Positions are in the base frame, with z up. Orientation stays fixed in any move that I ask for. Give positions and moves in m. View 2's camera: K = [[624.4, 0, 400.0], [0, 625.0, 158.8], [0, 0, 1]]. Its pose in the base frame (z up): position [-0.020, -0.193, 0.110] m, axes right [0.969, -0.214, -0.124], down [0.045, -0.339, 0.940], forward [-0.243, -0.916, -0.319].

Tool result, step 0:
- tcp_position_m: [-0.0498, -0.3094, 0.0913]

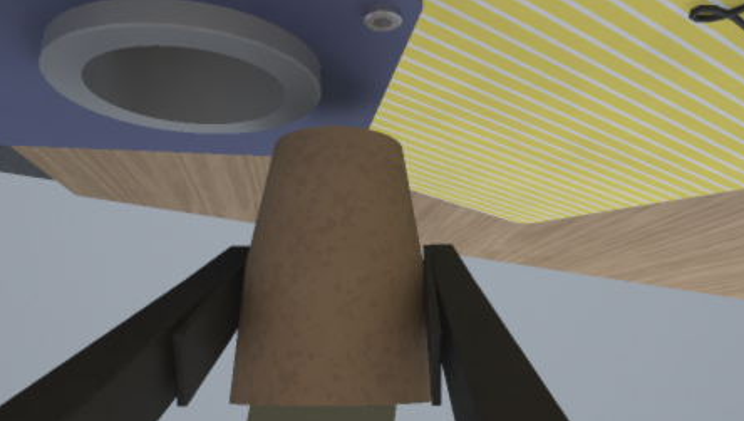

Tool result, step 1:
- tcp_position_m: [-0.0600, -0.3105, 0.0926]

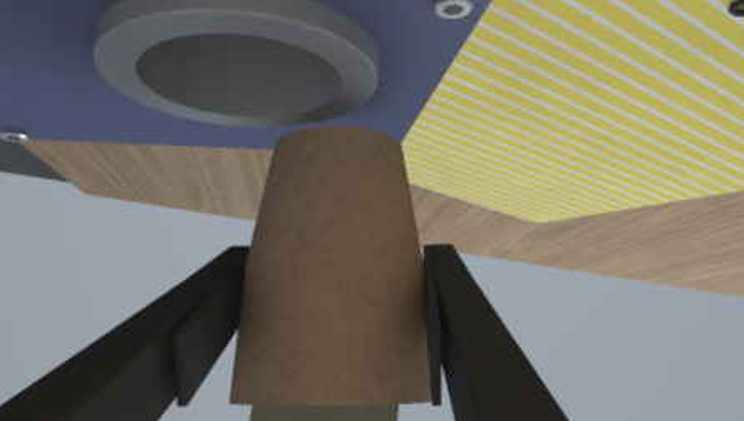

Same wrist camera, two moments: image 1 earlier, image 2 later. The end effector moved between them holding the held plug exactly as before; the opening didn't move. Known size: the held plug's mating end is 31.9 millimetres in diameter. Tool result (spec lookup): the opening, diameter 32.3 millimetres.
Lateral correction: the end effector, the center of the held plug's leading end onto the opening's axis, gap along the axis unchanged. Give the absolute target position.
[-0.0686, -0.2867, 0.0952]
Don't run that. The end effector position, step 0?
[-0.0498, -0.3094, 0.0913]
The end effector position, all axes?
[-0.0600, -0.3105, 0.0926]
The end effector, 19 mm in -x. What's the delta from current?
[-0.0190, 0.0000, 0.0000]
